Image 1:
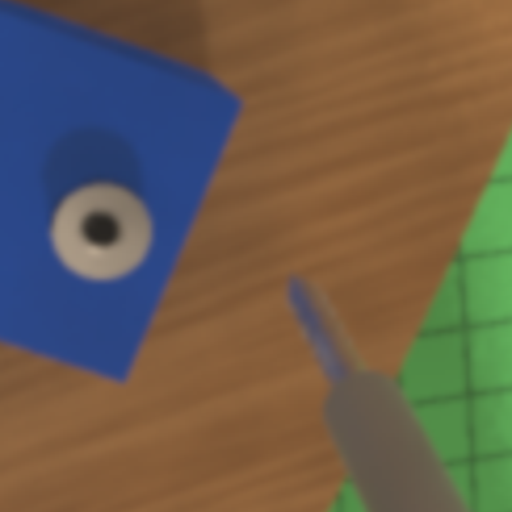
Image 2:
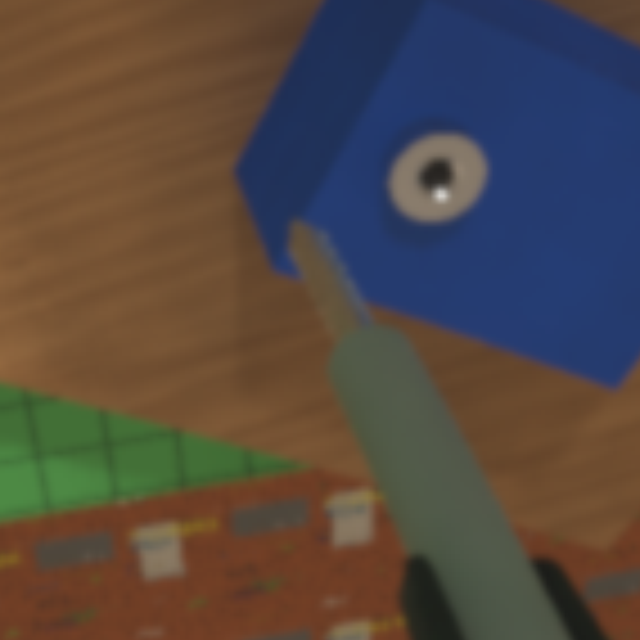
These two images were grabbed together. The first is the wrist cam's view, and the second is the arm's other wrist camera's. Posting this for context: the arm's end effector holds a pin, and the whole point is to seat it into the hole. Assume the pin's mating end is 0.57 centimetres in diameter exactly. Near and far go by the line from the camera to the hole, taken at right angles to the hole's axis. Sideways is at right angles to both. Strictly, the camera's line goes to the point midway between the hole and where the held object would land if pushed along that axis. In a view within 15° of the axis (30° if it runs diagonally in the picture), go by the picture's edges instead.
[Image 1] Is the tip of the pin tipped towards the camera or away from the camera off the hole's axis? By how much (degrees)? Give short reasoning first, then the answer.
Tip at [291, 274]
50 mm back along its center line: [381, 441]
If it were straight, that would be at [378, 390]
The difference has a component of 47.7 px away from the camera
At about 7.24 px/mm, that's 47.7 / 7.24 = 6.6 mm
Its rear end leans asin(6.6 / 50) = 8° that way, so its tip points towards the camera
Final answer: Towards, 8 deg
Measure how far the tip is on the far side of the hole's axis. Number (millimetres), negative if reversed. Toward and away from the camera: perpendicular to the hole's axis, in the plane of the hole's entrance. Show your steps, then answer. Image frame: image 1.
Image 1: tip at [291, 274], hole at [102, 232]
Image 2: tip at [294, 220], hole at [438, 178]
Let g be the gap along the axis, d the offset away from image 1's camera, and s the offset to the right in image 1
s ≈ 22.7 mm
In image 1 it looks 15.8 mm out along the axis: 0.27 g + 0.95 d - 0.18 s = 15.8
In image 2 it looks -5.1 mm out along the axis: 0.6 g - 0.8 d - 0.07 s = -5.1
Solving: g = 16.0 mm, d = 16.4 mm
Final answer: +16.4
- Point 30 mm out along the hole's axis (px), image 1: [122, 284]
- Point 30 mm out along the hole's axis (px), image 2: [502, 289]
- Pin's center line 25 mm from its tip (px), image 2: [338, 301]
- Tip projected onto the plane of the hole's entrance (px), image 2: [269, 163]
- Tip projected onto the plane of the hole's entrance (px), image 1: [270, 247]
